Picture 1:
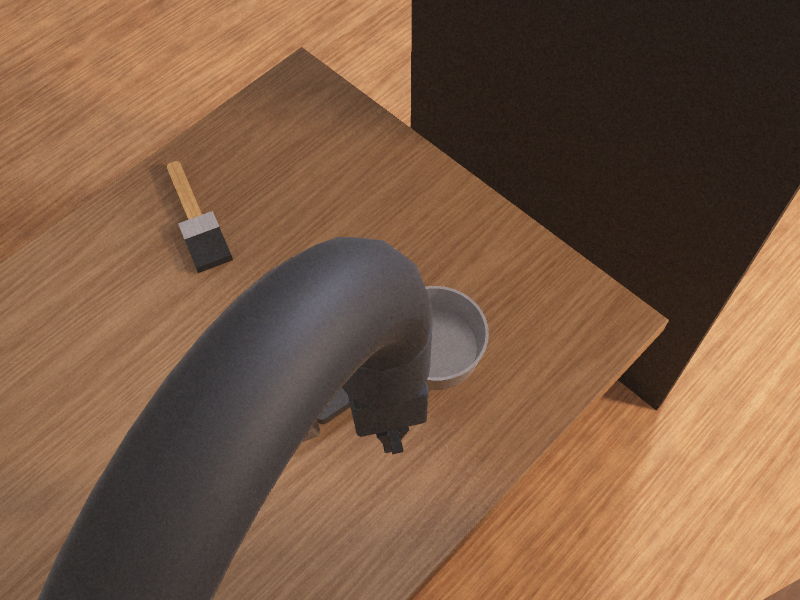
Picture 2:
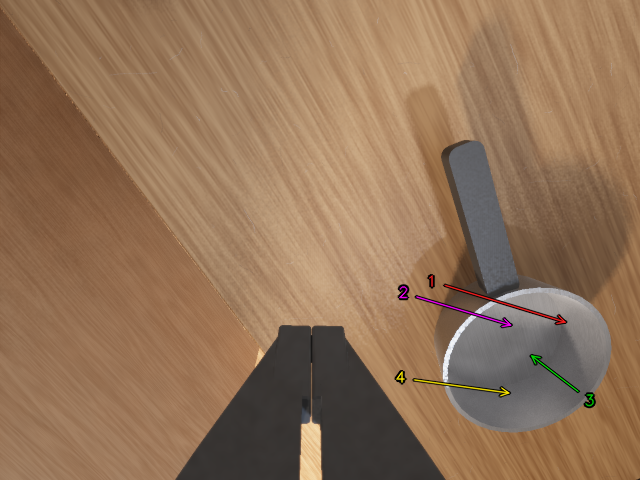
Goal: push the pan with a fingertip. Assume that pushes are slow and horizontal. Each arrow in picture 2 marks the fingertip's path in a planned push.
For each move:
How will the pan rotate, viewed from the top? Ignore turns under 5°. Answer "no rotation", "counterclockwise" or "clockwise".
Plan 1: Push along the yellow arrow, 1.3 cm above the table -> counterclockwise
